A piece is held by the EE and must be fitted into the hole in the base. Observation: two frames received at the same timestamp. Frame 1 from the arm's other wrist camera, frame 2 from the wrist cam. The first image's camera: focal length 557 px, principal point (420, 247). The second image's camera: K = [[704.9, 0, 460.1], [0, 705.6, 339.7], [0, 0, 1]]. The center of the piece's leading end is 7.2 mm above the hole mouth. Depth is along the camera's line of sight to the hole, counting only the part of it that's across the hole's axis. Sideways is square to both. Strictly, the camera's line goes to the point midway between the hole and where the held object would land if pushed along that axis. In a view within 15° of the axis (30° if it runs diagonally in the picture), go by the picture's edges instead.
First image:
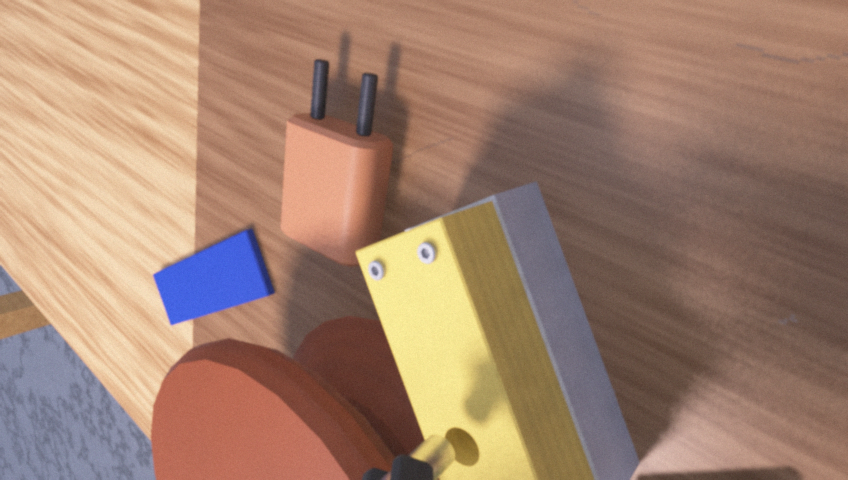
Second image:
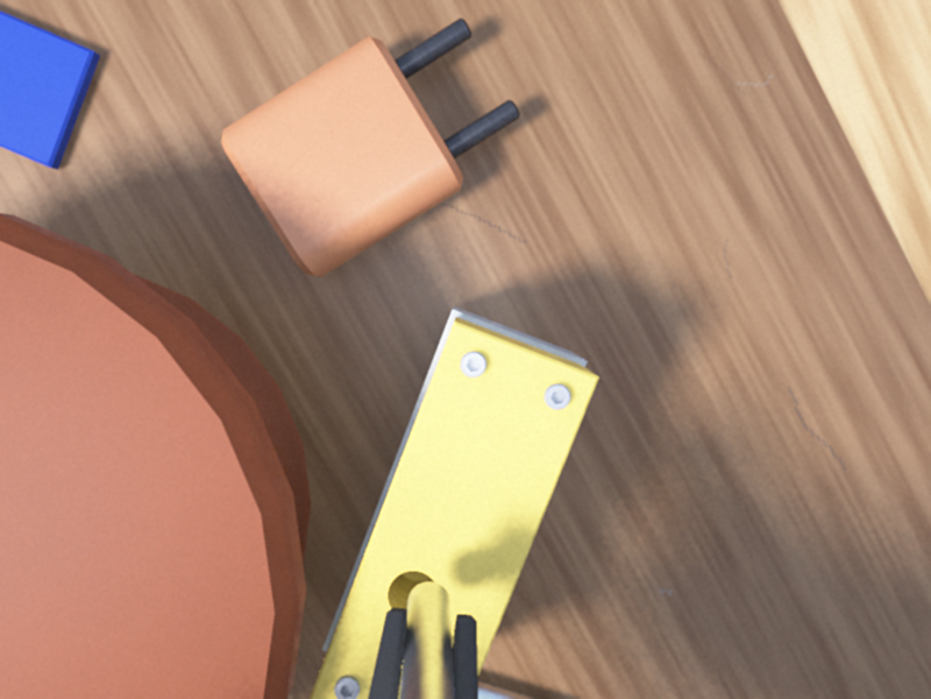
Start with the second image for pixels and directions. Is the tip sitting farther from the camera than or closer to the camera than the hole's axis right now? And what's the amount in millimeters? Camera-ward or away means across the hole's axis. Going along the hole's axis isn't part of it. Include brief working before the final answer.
The second image: tip at (429, 599), hole at (413, 595)
The first image: tip at (442, 448), hole at (461, 446)
Let g be the gap along the axis, d the offset away from the second image's camera, and s the offset to the right in the second image
s ≈ 2.7 mm
In the second image it looks 0.2 mm out along the axis: 0.42 g + 0.91 d - 0.02 s = 0.2
In the first image it looks 3.1 mm out along the axis: 0.74 g + 0.17 d - 0.65 s = 3.1
Solving: g = 7.3 mm, d = -3.1 mm
So: closer, 3.1 mm
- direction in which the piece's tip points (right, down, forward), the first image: [0.58, -0.23, 0.78]
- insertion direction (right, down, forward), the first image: [0.61, -0.23, 0.76]
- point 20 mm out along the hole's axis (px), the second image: (403, 657)
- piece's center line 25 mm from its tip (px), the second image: (427, 693)
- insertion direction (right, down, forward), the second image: [0.00, -0.08, 1.00]
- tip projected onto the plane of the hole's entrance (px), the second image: (431, 580)
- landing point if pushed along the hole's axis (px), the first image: (462, 430)
